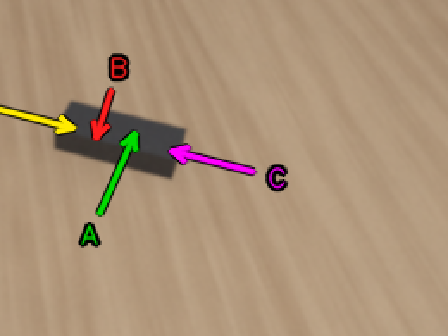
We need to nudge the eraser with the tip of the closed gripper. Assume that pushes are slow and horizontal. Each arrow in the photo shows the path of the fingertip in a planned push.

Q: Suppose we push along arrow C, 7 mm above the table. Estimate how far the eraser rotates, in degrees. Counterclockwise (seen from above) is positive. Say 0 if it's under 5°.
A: 0
